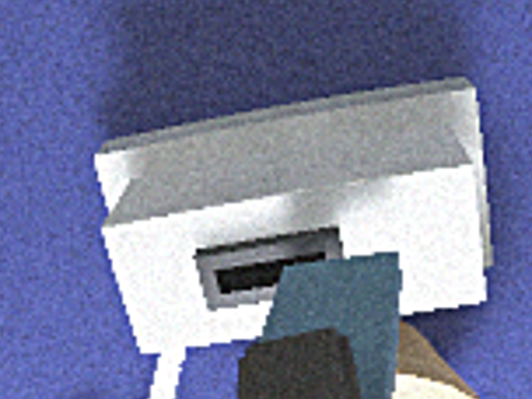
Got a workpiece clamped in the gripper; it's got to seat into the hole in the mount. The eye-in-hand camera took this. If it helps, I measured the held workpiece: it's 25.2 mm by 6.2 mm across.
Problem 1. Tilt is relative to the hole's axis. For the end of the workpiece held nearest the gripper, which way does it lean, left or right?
left

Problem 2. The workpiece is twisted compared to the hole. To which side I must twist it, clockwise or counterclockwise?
Clockwise

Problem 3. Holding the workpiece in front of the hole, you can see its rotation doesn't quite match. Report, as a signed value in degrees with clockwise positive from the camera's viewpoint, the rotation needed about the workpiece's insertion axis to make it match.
+3.3 degrees

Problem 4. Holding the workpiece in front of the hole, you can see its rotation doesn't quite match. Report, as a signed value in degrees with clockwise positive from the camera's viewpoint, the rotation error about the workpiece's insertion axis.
-3.3 degrees

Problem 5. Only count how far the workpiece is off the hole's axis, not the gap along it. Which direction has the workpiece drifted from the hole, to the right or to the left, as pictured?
It has drifted to the right.

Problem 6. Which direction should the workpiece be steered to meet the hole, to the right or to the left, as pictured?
It should be steered to the left.

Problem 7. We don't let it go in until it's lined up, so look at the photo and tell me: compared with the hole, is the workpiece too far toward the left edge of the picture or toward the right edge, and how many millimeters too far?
Toward the right edge, 15.9 mm

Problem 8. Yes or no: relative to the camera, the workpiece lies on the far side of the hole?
No

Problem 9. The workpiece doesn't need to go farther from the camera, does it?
Yes, it does.

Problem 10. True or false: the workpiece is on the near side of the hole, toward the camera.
True
